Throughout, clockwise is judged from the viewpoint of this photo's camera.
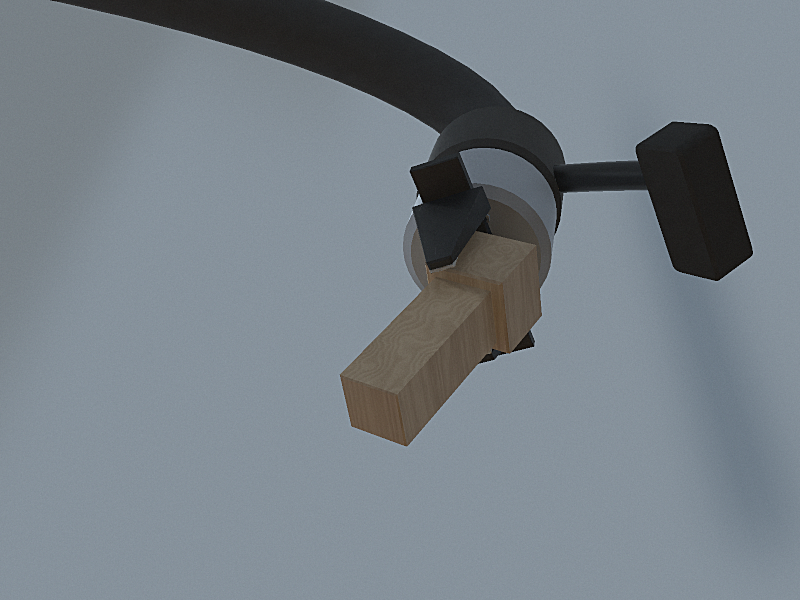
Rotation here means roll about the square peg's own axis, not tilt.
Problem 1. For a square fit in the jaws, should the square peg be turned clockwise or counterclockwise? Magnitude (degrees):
counterclockwise, 17°

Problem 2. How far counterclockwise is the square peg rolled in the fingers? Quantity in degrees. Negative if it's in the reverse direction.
-17
